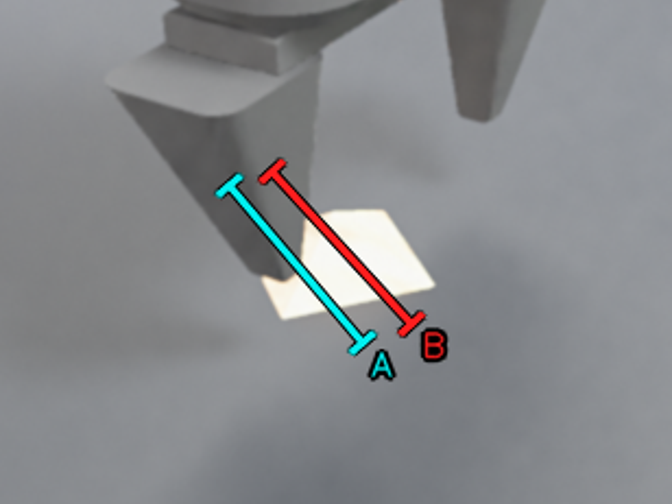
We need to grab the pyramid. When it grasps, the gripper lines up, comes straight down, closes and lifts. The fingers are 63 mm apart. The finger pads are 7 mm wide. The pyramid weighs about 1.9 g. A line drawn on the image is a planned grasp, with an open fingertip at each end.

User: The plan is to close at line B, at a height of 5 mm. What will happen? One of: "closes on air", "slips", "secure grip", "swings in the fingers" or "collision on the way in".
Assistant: slips
